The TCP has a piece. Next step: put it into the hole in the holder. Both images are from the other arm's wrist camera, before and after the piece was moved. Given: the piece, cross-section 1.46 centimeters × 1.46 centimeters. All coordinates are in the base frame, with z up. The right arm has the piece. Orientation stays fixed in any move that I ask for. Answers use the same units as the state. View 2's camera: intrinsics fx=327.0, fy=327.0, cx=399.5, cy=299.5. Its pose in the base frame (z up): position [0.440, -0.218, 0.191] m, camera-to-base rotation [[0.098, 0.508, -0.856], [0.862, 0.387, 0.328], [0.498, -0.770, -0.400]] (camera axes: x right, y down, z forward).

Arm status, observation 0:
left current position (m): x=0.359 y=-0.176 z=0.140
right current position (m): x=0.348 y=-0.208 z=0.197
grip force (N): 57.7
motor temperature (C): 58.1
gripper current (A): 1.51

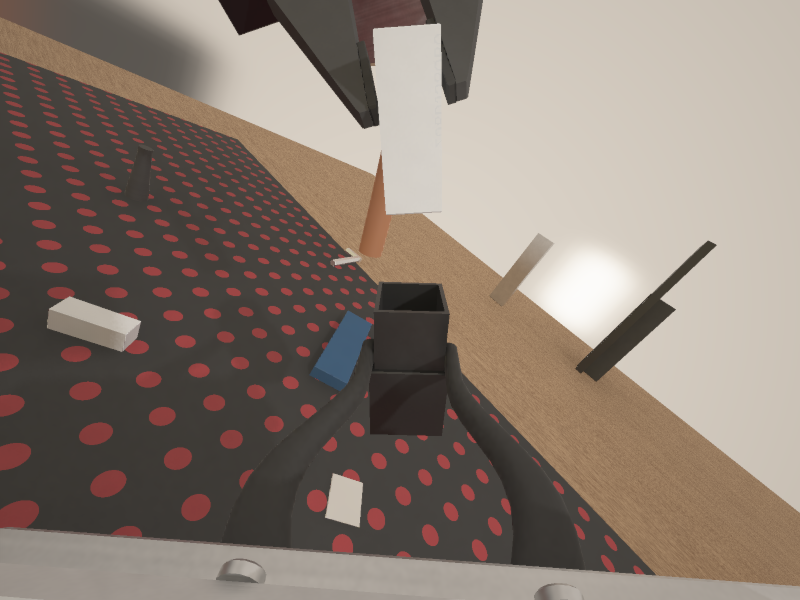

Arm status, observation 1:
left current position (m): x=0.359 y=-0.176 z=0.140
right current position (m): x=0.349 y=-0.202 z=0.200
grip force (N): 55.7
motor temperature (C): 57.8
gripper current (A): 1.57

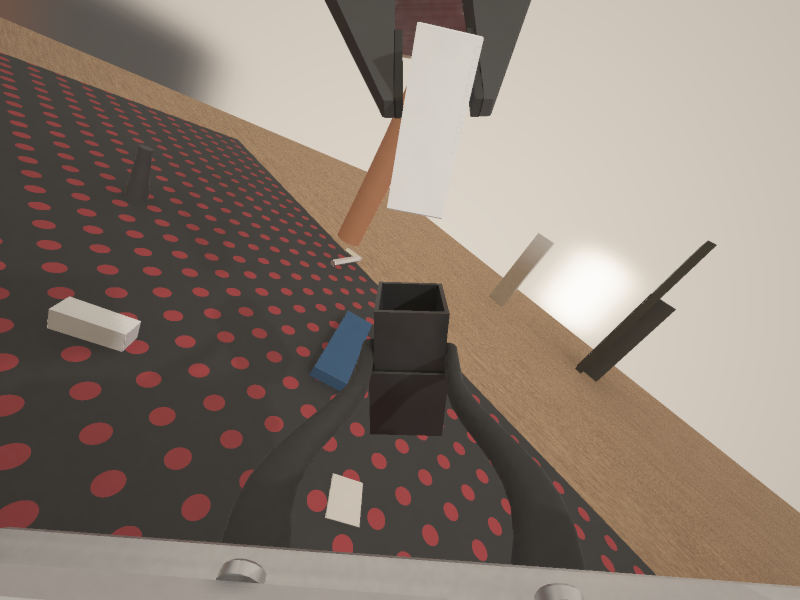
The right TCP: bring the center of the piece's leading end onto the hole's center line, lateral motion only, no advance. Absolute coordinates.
x=0.354 y=-0.202 z=0.200
